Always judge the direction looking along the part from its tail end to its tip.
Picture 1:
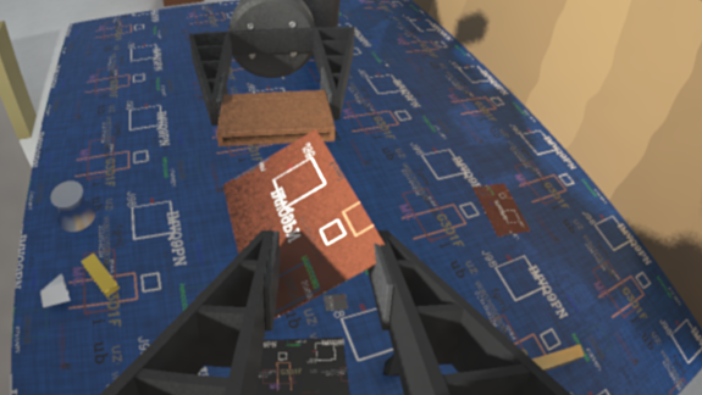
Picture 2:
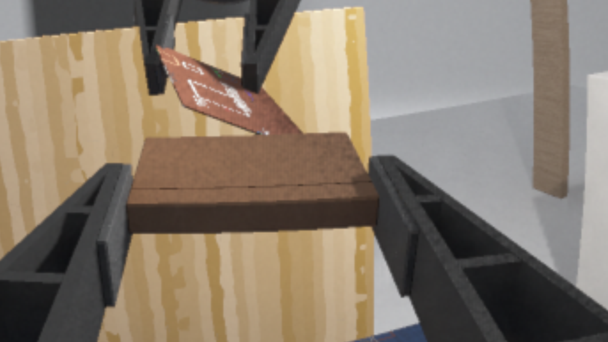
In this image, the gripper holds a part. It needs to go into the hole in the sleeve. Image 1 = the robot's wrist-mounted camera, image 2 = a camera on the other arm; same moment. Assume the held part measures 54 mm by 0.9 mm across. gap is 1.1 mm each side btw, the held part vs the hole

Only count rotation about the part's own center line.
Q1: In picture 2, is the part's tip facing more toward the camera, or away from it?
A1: toward
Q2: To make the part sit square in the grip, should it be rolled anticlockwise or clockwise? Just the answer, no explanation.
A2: clockwise
